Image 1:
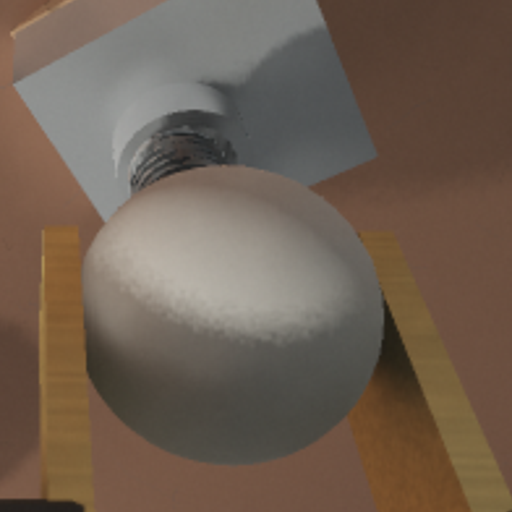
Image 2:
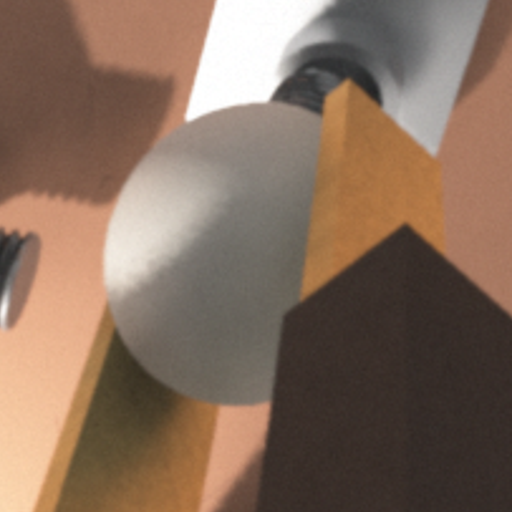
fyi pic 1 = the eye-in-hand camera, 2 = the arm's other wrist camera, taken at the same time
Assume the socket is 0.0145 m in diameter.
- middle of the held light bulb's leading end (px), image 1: [176, 172]
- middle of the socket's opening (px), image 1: [185, 169]
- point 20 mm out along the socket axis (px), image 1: [208, 259]
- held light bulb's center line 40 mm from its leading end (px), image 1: [237, 362]
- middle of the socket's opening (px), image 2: [333, 101]
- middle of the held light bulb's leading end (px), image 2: [314, 112]
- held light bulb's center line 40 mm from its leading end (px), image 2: [229, 289]
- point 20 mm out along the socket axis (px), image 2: [311, 185]
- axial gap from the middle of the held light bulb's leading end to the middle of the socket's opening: 3 mm
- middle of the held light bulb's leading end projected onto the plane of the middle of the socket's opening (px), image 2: [317, 102]
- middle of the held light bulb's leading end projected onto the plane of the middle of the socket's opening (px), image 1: [173, 161]
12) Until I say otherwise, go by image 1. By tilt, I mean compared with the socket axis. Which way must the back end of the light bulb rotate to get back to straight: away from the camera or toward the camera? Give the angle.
Away from the camera, 5.7°
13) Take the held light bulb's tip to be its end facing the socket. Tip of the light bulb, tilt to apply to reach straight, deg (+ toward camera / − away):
5.7°
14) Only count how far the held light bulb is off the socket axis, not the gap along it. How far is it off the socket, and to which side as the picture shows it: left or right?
1 mm to the left
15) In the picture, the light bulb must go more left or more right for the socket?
More right
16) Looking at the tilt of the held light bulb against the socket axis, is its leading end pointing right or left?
left
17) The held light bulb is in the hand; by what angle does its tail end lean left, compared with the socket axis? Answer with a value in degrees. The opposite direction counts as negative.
-2.0
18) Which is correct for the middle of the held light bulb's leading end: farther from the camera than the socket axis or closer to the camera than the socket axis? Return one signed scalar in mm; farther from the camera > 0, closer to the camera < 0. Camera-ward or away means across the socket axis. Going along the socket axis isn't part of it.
-2
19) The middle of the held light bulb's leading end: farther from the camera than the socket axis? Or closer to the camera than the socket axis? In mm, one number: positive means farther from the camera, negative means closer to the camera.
-2
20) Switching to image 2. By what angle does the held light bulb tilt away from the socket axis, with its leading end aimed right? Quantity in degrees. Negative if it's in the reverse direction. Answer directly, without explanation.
5.0
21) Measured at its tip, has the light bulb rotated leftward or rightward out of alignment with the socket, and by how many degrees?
Rightward, 5.0°
